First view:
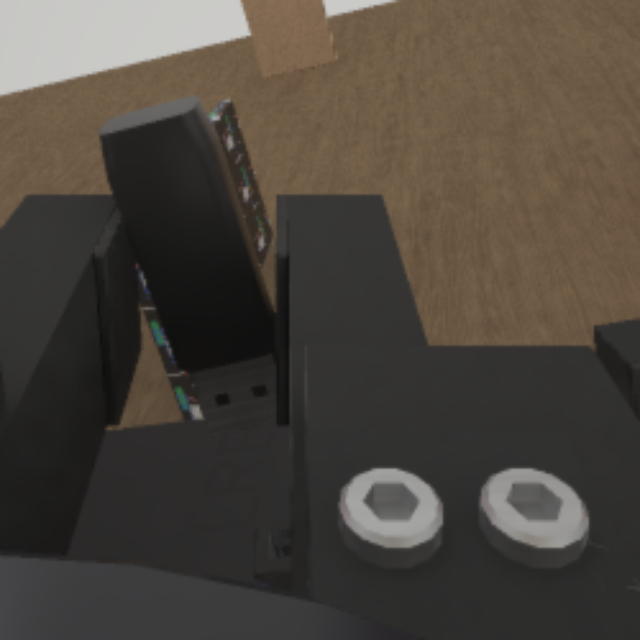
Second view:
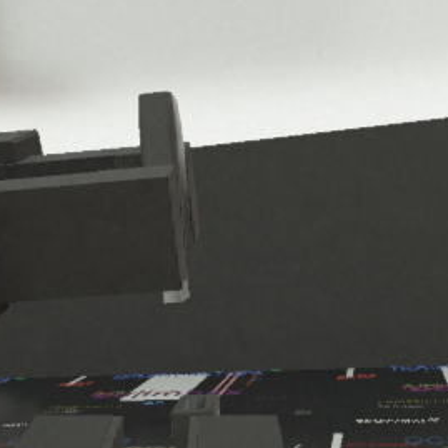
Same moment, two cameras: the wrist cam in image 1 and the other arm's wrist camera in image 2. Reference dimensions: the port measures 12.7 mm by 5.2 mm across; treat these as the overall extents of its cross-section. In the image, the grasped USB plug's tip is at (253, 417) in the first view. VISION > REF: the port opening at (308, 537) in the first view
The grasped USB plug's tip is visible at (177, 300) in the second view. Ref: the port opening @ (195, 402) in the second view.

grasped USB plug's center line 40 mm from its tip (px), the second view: (161, 128)
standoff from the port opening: 25.4 mm
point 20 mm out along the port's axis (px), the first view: (273, 434)
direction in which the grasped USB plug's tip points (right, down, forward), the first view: [0.27, 0.92, 0.30]
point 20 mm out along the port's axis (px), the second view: (188, 322)
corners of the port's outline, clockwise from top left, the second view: (188, 397), (208, 395), (203, 409), (181, 410)
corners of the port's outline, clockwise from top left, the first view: (269, 532), (347, 515), (349, 542), (268, 559)
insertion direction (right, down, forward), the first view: [0.27, 0.92, 0.30]
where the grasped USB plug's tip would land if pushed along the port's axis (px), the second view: (186, 401)
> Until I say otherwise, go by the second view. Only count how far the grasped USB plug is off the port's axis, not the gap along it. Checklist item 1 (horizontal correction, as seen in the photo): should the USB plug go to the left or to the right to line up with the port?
Right
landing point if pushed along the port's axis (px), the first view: (299, 552)
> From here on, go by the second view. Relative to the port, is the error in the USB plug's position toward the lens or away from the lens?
Away from the lens
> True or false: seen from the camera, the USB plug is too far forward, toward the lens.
False
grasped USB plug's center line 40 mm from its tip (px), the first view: (165, 163)
